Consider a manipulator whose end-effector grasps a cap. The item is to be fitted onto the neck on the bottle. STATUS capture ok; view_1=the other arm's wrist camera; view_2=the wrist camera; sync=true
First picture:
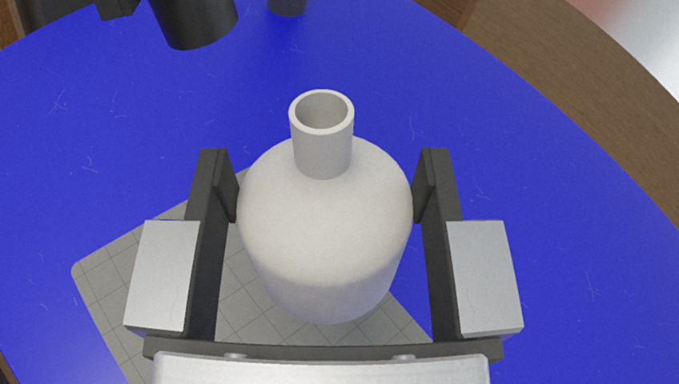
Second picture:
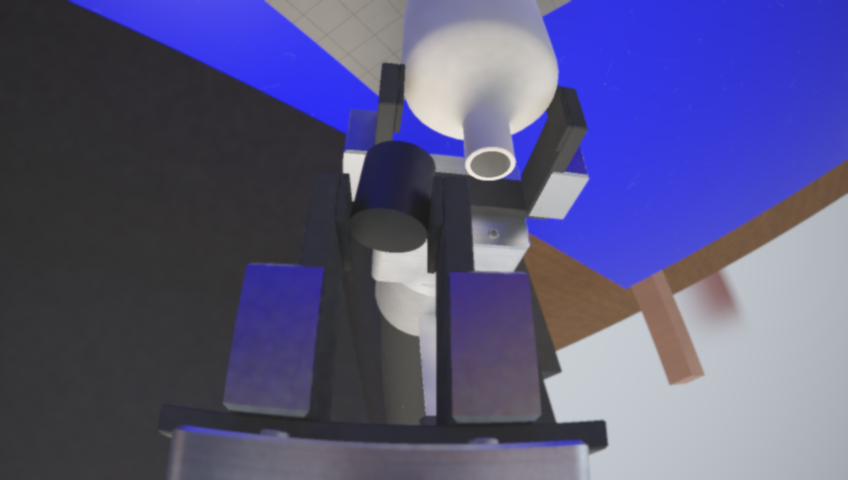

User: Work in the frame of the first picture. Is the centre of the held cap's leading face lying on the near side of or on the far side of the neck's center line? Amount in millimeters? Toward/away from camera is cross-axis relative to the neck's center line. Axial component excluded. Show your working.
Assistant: The first picture: leading end at (202, 28), neck at (321, 109)
The second picture: leading end at (400, 164), neck at (490, 164)
Let g be the gap along the axis, d the offset away from the first picture's camera, and s the offset to the right in the first picture
s ≈ -26.0 mm
In the first picture it looks 23.0 mm out along the axis: 0.72 g + 0.68 d + 0.13 s = 23.0
In the second picture it looks -2.7 mm out along the axis: 0.76 g - 0.65 d + 0.06 s = -2.7
Solving: g = 16.6 mm, d = 21.2 mm
So: 21.2 mm to the far side

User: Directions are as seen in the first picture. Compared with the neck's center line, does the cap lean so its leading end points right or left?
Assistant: Right

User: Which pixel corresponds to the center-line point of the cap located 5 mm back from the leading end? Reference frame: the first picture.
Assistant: (196, 12)

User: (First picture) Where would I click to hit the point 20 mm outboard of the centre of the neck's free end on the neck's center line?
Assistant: (319, 42)

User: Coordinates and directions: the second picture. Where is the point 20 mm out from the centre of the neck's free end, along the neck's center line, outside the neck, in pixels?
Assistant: (495, 215)

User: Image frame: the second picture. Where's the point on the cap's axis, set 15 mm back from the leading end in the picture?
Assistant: (391, 209)

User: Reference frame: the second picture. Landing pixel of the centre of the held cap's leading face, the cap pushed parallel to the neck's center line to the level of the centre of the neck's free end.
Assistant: (401, 122)

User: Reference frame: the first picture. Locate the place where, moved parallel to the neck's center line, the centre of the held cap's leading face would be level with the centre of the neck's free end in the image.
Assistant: (215, 77)
